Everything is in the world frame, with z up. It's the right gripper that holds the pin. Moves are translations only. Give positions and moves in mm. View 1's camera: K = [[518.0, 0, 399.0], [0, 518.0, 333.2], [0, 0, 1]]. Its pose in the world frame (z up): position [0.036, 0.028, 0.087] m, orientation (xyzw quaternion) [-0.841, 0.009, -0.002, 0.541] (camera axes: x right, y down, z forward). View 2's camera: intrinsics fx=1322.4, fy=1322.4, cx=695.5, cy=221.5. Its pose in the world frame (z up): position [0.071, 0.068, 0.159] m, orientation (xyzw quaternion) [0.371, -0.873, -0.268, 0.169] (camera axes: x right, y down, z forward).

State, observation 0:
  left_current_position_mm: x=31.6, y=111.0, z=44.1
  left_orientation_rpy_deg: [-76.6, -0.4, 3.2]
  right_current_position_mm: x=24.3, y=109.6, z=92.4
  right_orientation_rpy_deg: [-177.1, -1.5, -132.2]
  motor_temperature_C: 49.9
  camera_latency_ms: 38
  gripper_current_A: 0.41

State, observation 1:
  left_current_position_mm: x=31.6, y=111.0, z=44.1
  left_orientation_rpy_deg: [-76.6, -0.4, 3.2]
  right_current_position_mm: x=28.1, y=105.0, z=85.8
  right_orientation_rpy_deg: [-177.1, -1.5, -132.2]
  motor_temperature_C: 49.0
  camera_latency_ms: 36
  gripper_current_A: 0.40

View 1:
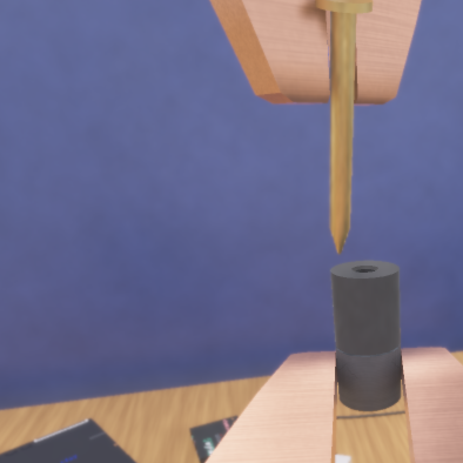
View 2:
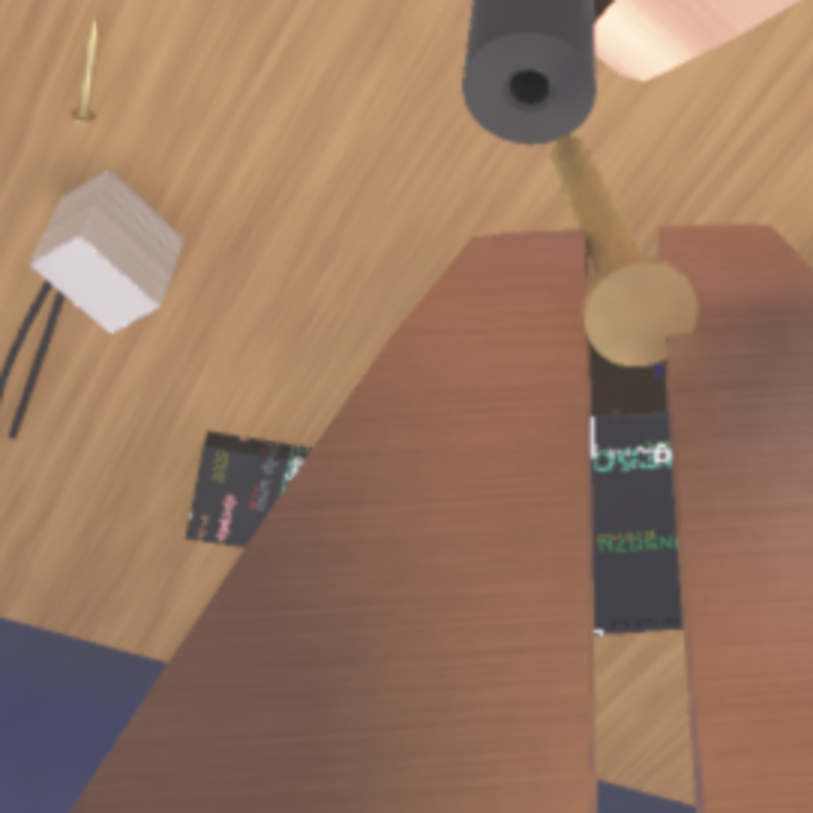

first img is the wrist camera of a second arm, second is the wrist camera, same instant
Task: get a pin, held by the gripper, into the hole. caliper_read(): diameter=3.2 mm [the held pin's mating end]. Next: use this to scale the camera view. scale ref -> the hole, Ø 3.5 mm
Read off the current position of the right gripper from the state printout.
x=28.1, y=105.0, z=85.8
